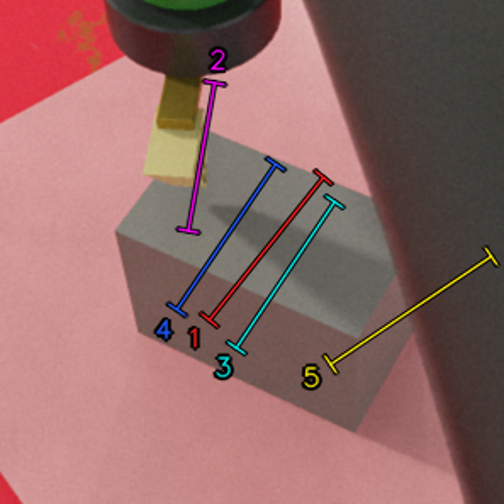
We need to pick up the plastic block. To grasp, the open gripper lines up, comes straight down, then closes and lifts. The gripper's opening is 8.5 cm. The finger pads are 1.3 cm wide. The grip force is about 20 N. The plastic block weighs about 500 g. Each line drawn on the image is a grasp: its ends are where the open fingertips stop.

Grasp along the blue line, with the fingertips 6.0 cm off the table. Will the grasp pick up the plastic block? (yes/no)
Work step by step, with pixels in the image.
Open fingertips: (176, 309) and (275, 164)
Way in: clear.
The fingers overlap it by 1.9 cm from their tips.
Width at the pads: 6.3 cm
Once gripped, the pads press on it head-on.
Weight: about 500 g
Center of mass: (275, 279), 2.1 cm horizontally from the middle of where it's gripped
The pads can hold that.
Answer: yes
